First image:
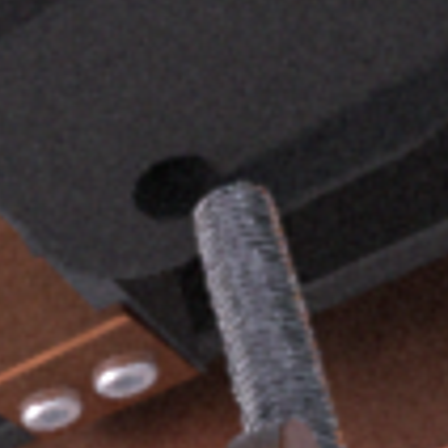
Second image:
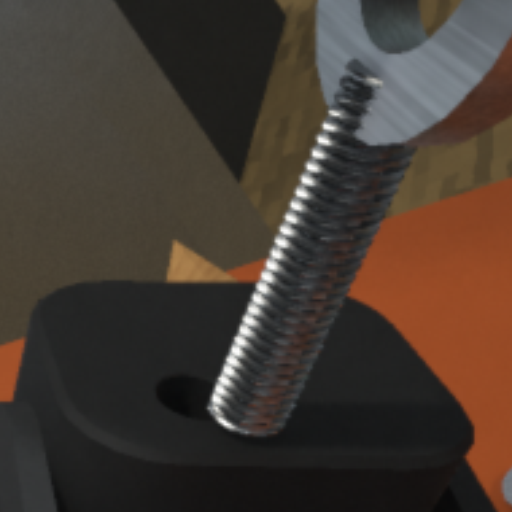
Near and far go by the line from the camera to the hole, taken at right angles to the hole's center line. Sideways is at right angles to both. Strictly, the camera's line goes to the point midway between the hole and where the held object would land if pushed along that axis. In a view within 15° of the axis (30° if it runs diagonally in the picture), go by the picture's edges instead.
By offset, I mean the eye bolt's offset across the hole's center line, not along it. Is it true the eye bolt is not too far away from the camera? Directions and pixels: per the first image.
No

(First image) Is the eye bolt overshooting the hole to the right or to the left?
right

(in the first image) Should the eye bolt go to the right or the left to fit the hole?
It should go to the left.

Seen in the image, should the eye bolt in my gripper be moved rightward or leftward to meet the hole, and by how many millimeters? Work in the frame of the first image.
Leftward, 3.5 mm
